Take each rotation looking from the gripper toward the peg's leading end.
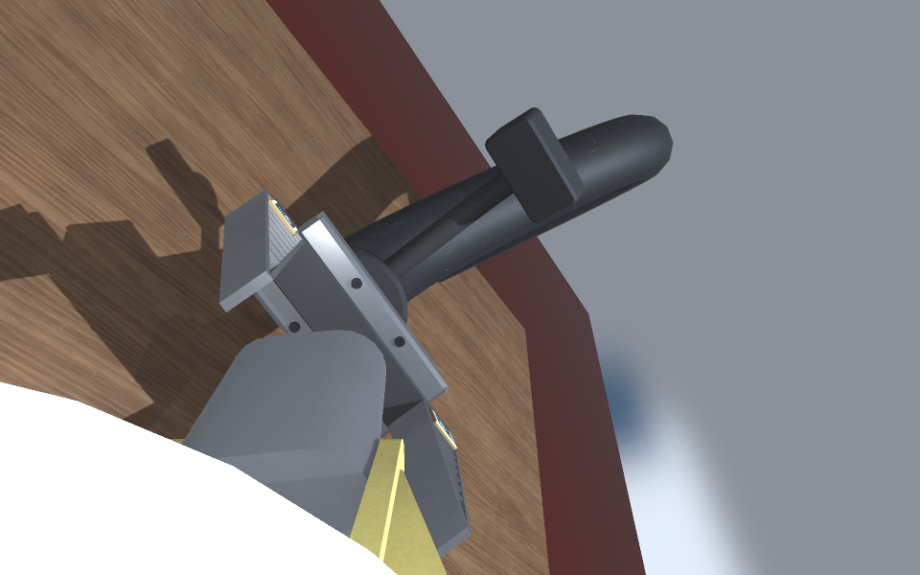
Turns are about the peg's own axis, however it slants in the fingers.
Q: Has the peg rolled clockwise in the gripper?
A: no
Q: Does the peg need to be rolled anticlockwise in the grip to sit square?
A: no
